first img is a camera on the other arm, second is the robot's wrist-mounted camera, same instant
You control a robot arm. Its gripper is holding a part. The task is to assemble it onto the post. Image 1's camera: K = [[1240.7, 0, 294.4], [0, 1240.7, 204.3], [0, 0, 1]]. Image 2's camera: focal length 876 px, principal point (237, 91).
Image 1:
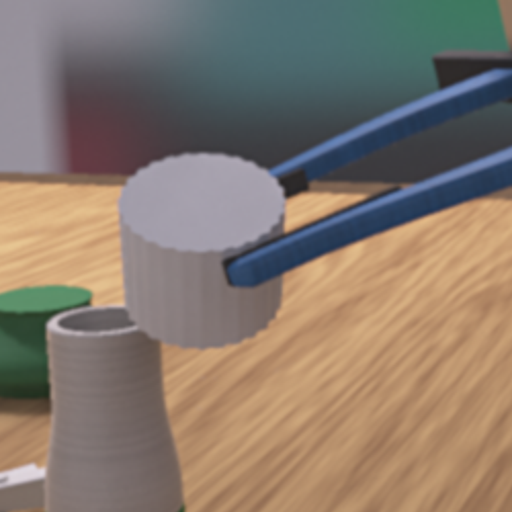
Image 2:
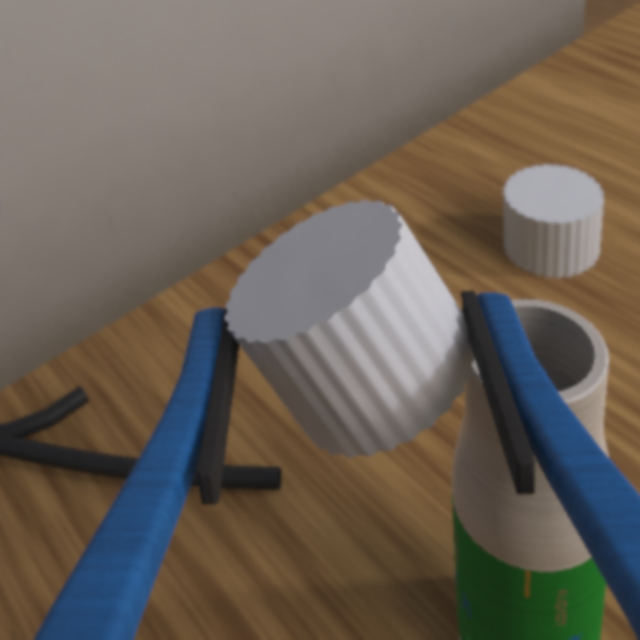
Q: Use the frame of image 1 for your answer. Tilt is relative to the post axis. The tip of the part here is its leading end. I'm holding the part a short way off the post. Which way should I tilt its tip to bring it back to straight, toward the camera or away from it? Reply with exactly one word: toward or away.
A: toward

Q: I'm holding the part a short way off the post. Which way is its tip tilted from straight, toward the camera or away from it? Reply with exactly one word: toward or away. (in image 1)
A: away

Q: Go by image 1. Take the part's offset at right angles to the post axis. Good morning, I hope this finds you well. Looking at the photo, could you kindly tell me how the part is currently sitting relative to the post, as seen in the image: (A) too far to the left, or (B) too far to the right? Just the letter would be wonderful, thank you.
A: B

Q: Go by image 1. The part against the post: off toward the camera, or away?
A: toward the camera

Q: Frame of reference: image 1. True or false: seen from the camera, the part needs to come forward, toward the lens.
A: False
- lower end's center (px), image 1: (203, 295)
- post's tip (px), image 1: (103, 319)
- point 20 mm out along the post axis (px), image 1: (98, 229)
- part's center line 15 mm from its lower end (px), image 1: (202, 237)
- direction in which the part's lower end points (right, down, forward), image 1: [-0.03, 0.81, 0.59]
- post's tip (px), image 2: (533, 347)
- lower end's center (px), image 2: (386, 376)
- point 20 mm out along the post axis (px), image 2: (535, 262)
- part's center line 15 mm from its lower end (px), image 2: (340, 309)
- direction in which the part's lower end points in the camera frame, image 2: [0.54, 0.80, 0.26]
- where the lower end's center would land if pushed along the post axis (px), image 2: (389, 413)
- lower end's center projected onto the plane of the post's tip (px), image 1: (205, 338)

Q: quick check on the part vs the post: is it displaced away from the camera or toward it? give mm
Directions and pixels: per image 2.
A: toward the camera, 15.7 mm

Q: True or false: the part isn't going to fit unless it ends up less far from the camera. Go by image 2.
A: False
